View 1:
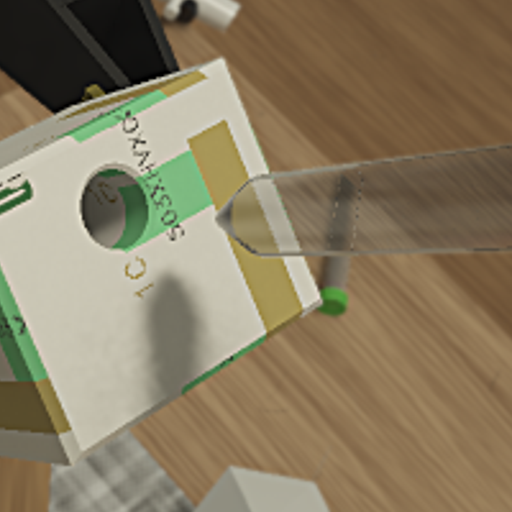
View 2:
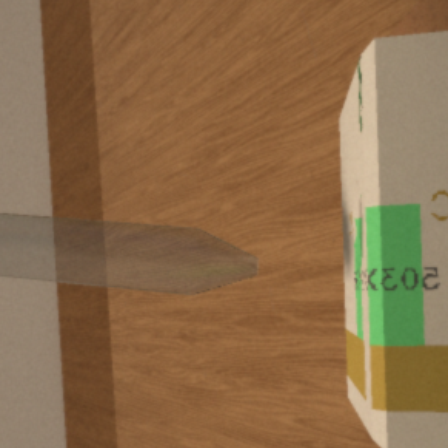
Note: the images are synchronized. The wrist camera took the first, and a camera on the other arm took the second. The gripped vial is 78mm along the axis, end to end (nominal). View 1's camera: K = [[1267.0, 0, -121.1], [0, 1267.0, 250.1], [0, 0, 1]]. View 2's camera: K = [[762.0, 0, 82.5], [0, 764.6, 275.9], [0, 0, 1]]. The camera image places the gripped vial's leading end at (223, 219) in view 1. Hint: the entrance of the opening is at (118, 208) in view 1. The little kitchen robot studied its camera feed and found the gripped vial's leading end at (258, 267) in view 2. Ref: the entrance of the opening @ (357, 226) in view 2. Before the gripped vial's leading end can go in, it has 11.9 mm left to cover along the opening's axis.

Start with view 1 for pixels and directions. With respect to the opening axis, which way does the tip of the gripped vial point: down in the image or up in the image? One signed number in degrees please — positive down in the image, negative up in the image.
-2
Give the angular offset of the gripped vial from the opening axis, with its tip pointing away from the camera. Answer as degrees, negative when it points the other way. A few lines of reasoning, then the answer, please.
If it were straight, the gripped vial would be seen about 40° from end-on
It's seen about 34° from end-on
Its tail end leans 40 - 34 = 6° towards the camera, so its tip points away from the camera
Answer: 6
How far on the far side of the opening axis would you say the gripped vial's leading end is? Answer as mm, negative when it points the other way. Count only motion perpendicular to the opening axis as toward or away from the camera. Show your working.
View 1: tip at (223, 219), opening at (118, 208)
View 2: tip at (258, 267), opening at (357, 226)
Let g be the gap along the axis, d the offset away from view 1's camera, and s the offset downward in view 1
s ≈ 3.1 mm
In view 1 it looks 11.3 mm out along the axis: 0.59 g + 0.81 d - 0.01 s = 11.3
In view 2 it looks 12.2 mm out along the axis: 1.0 g + 0.02 d + 0.09 s = 12.2
Solving: g = 11.8 mm, d = 5.4 mm
Answer: 5.4
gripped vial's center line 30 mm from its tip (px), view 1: (415, 205)
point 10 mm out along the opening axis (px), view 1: (170, 199)
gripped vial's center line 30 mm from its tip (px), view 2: (38, 248)
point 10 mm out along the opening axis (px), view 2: (271, 230)
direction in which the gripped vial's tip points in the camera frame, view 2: [0.96, 0.09, -0.26]
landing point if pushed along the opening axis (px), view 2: (355, 264)
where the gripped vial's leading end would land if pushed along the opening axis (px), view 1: (158, 228)
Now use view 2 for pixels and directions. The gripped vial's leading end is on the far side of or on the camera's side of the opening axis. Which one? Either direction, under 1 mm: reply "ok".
far side
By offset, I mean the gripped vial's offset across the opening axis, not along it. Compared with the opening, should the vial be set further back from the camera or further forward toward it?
Further forward
